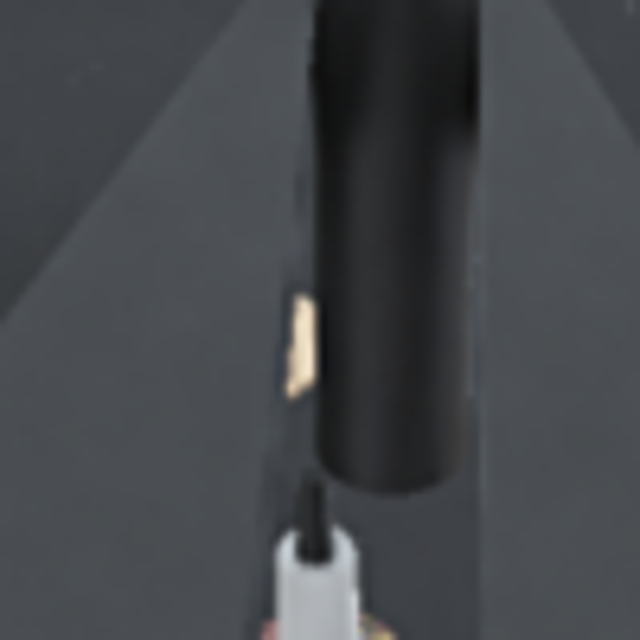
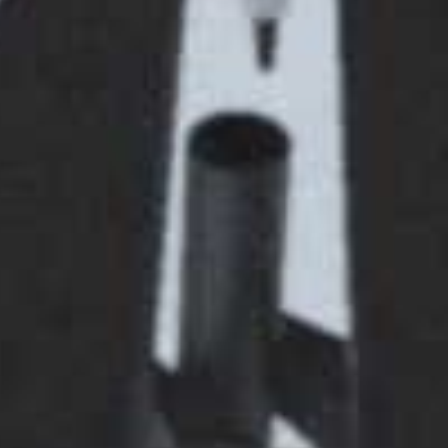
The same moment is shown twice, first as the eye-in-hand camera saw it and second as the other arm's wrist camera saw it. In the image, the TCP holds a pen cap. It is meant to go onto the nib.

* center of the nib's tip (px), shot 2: (266, 67)
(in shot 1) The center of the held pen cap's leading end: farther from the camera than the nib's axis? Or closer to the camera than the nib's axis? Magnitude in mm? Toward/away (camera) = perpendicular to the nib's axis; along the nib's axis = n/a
2.6 mm closer
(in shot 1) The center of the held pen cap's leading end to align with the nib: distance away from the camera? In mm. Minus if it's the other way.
+2.6
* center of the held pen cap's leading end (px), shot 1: (390, 448)
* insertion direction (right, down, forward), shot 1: [0.02, 0.91, 0.41]
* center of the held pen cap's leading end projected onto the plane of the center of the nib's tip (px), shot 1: (392, 498)
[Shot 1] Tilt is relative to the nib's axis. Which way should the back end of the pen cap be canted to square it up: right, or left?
It should be canted left.
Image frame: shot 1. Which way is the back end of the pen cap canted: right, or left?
It's canted right.
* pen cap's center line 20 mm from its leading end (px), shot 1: (394, 201)
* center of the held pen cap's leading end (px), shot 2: (239, 138)
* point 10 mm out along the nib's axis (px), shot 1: (308, 362)
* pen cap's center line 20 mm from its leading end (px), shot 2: (230, 309)
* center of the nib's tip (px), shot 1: (312, 475)
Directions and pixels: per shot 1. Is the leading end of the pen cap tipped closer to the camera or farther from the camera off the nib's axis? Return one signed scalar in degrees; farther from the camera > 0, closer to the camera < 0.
-2
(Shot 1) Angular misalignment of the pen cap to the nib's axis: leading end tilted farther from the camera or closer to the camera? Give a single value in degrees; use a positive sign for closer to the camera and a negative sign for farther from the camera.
+2
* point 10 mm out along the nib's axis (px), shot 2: (266, 154)
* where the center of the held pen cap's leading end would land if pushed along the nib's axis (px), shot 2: (238, 99)
